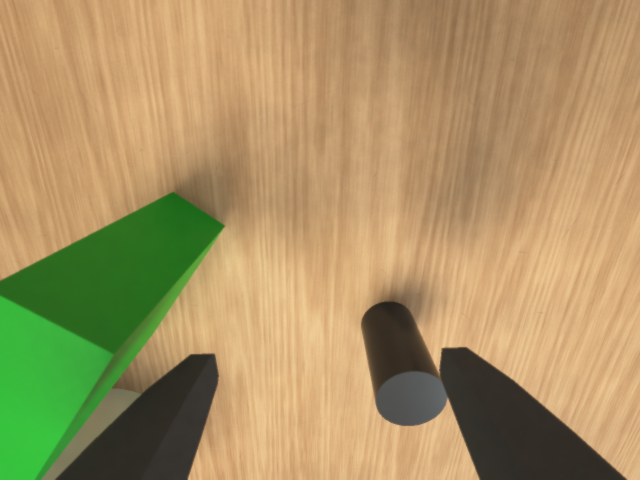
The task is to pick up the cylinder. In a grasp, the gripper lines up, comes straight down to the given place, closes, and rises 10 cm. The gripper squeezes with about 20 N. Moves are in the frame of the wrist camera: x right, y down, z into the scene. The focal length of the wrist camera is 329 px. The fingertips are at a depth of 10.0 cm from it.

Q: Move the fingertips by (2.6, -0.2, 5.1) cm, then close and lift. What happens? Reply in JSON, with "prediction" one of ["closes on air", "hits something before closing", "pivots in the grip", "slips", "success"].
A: {"prediction": "success"}
